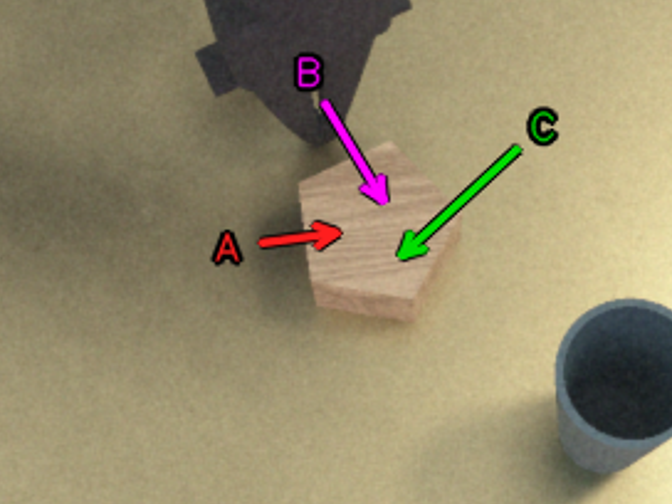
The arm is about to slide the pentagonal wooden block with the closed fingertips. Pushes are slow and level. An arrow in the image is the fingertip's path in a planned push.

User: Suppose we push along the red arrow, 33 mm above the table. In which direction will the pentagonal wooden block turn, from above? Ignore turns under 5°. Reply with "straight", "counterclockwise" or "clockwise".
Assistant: straight
